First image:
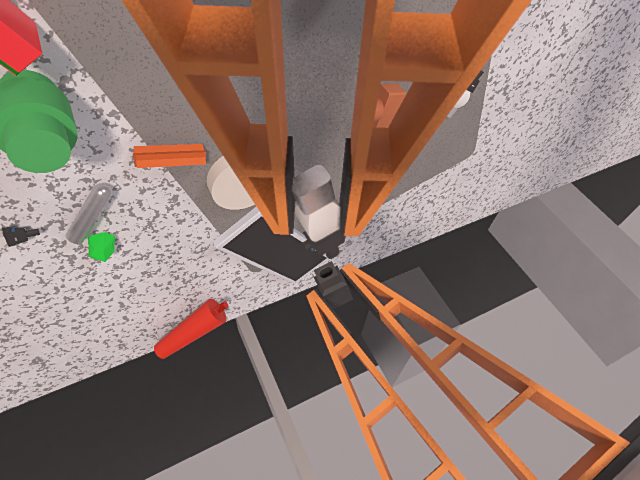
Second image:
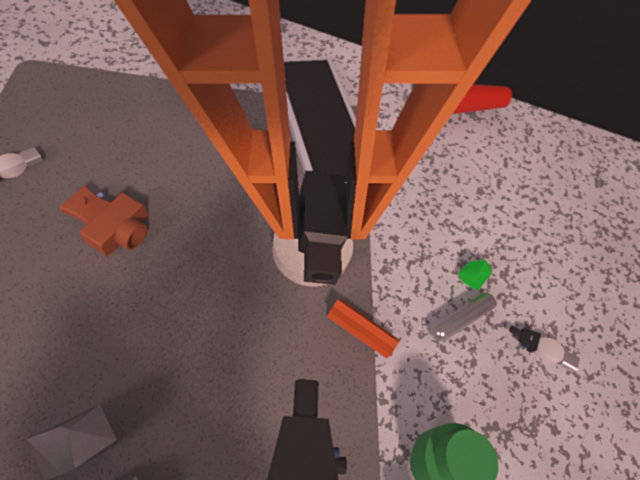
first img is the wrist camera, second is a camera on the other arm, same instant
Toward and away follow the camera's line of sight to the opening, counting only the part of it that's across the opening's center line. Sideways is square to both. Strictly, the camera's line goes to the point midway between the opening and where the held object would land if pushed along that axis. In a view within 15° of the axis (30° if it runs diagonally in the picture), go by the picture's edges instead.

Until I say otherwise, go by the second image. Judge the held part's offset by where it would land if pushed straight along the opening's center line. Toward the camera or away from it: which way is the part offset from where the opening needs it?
Toward

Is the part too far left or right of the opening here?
left

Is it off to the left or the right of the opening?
left

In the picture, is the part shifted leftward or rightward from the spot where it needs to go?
It's shifted leftward.

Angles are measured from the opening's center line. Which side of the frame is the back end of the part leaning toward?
Left

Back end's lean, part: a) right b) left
b

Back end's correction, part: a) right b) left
a
